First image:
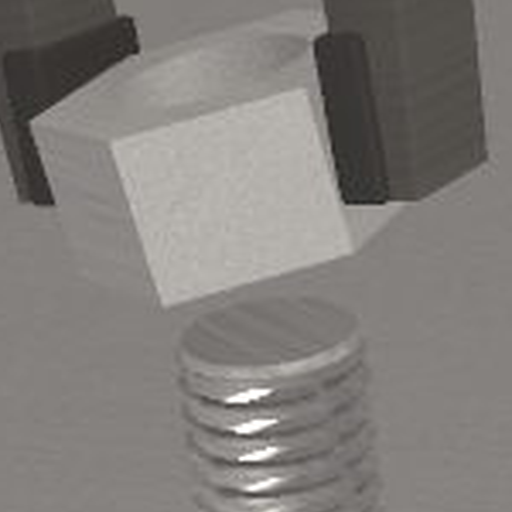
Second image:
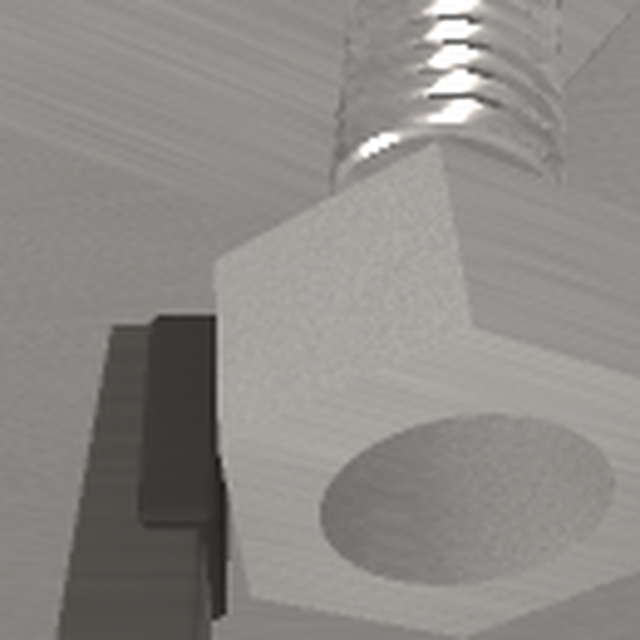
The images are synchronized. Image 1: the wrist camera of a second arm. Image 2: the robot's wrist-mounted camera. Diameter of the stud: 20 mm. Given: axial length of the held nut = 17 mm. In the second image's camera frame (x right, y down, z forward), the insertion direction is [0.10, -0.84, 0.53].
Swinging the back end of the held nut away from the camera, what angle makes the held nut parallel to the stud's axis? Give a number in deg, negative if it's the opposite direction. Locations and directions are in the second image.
5

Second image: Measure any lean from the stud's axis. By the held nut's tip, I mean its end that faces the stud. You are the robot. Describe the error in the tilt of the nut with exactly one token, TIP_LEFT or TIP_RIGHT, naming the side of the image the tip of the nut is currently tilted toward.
TIP_LEFT

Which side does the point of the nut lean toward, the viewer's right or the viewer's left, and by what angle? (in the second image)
The viewer's left, 9°
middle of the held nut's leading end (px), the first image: [258, 228]
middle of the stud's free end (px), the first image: [269, 330]
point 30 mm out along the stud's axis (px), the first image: [237, 46]
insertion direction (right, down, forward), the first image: [0.09, 0.96, 0.28]
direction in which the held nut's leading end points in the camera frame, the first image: [0.26, 0.93, 0.27]
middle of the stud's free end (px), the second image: [445, 214]
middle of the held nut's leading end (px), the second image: [439, 323]
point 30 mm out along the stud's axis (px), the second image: [427, 542]
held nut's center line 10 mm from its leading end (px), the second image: [456, 426]
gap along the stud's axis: 11.1 mm
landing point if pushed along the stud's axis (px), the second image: [445, 214]
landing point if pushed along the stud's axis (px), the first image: [270, 330]
